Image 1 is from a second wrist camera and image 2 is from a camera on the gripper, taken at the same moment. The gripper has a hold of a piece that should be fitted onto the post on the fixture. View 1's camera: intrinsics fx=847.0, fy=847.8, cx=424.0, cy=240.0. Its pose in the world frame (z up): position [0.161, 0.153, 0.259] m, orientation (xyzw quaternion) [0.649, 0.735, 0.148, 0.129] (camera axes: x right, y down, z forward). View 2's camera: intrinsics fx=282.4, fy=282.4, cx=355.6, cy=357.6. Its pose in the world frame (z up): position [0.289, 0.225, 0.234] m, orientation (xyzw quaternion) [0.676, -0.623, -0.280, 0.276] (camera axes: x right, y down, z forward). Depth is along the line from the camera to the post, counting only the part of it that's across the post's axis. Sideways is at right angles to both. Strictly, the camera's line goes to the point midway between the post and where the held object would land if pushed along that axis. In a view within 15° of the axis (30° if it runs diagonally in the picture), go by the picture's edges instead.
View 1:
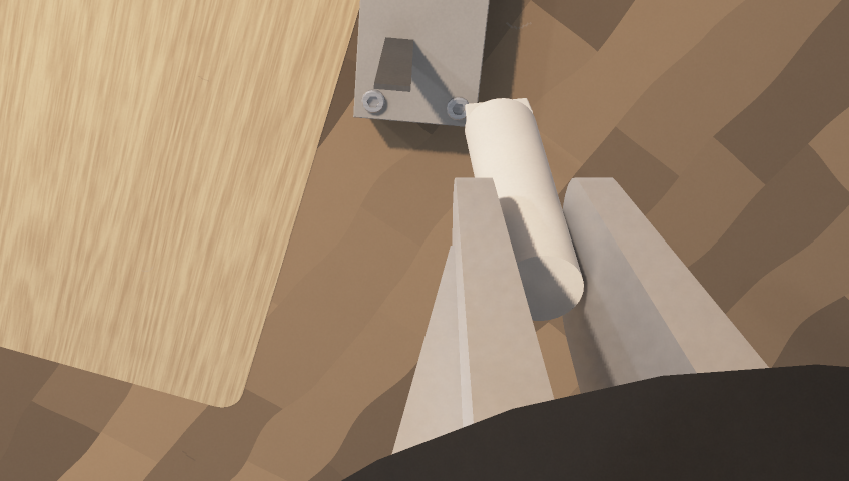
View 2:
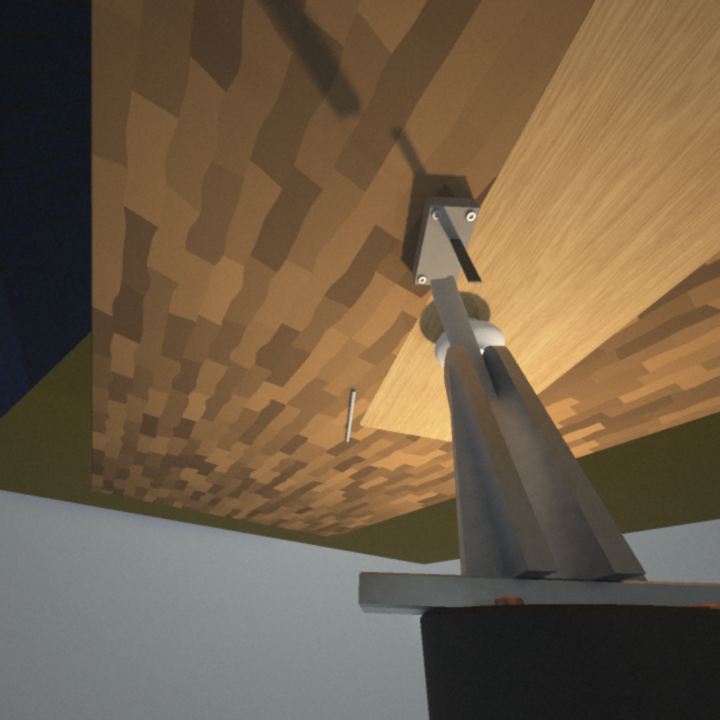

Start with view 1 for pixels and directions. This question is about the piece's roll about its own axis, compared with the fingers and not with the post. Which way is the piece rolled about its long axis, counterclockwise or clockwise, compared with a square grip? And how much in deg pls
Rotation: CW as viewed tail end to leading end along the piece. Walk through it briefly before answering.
Across its leading end, its midline runs from (466, 118) to (528, 112)
Square in the fingers, that would run from (465, 115) to (528, 115)
So it's rolled about 6° counterclockwise
So: 6° counterclockwise

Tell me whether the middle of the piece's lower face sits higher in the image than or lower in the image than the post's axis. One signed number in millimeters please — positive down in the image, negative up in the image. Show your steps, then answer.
Leading end at (497, 115), post at (392, 87)
Gap along the axis ≈ 6.5 mm
Pushed straight on, it lands at (494, 108)
Its miss has a component of 20.6 px down in the image
Scale that way ≈ 4.6 px/mm
Offset = 20.6 / 4.6 = 4.5 mm
So: 4.5

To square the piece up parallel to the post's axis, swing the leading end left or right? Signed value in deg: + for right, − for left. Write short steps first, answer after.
Leading end at (497, 115)
50 mm back along its center line: (517, 196)
If it were straight, that would be at (523, 196)
The difference has a component of 5.7 px left
At about 6.48 px/mm, that's 5.7 / 6.48 = 0.9 mm
Its tail end leans asin(0.9 / 50) = 1° that way, so its leading end points right
So: -1

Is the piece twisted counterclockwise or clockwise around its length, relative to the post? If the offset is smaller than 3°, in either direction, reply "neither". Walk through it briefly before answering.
Across its leading end, its midline runs from (466, 118) to (528, 112)
Matched to the post, that would run from (466, 112) to (527, 118)
So it's rolled about 11° counterclockwise
So: counterclockwise
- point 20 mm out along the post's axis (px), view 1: (389, 110)
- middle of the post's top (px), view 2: (475, 282)
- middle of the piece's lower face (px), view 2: (441, 282)
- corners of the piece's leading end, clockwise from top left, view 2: (430, 279), (453, 276), (452, 285), (430, 288)
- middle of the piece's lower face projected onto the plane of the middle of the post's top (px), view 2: (439, 277)

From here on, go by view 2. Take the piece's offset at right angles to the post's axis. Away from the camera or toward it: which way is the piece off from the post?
toward

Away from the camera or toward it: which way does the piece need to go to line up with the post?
away
